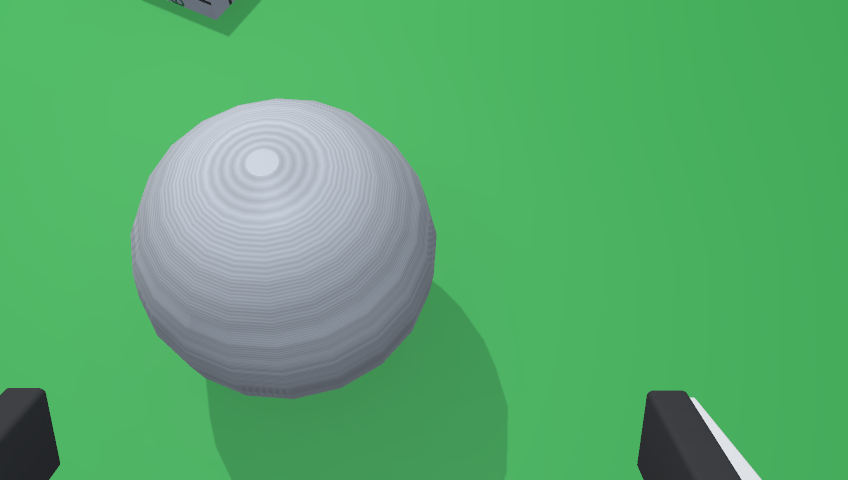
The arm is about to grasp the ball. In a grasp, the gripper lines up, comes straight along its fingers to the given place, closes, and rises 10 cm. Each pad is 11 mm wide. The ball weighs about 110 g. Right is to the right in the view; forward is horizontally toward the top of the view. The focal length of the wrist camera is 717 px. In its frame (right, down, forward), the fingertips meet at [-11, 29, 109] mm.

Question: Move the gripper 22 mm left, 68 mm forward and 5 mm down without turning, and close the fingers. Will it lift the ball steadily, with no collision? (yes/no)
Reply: no

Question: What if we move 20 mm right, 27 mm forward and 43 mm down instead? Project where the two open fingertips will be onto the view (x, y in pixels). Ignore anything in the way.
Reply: [261, 358] and [660, 360]
